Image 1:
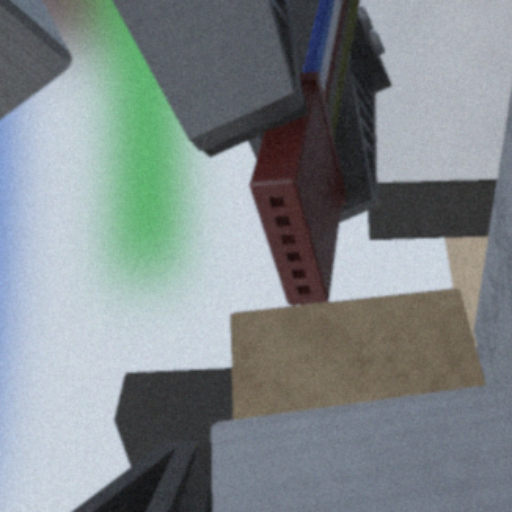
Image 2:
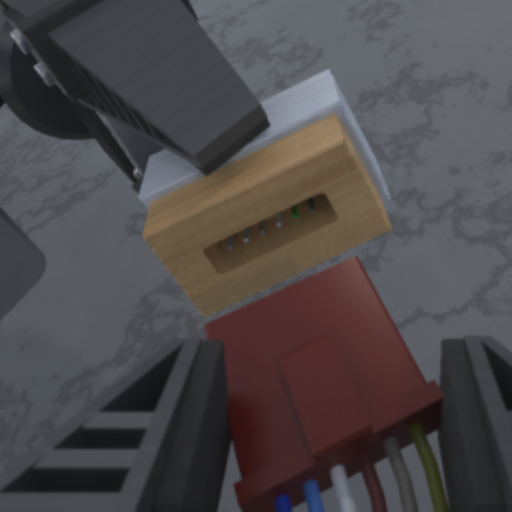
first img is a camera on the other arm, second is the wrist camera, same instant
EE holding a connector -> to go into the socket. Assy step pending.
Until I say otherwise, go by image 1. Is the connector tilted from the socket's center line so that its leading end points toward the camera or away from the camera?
Toward
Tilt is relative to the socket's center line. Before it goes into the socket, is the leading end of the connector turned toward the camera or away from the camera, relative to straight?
toward
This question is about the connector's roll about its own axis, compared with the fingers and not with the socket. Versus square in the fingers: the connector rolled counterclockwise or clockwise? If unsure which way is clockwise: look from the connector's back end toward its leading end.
Counterclockwise
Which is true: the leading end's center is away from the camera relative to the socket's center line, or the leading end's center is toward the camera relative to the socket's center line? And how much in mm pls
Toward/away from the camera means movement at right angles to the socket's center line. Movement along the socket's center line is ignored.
3 mm away
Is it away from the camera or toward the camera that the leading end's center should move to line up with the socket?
Toward
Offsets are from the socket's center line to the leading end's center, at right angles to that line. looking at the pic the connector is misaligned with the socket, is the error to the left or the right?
to the left
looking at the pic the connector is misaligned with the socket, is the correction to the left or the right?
to the right
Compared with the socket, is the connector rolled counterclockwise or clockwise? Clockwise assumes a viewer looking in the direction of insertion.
Clockwise
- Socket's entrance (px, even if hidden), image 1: (337, 387)
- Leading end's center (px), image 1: (291, 248)
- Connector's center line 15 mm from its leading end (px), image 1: (307, 166)
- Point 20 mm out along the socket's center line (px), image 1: (316, 224)
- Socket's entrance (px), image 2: (271, 234)
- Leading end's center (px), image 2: (286, 300)
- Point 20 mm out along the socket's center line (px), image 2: (277, 331)
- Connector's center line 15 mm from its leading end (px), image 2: (328, 407)
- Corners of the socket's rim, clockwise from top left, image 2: (201, 249), (323, 190), (340, 219), (220, 276)
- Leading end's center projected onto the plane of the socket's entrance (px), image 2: (278, 212)
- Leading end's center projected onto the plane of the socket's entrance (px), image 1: (307, 403)
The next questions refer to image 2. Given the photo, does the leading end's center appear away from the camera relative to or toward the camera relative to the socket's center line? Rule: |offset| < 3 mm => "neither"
Toward
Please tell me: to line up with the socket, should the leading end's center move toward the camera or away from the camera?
Away
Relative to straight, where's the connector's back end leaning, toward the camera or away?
It's leaning away from the camera.
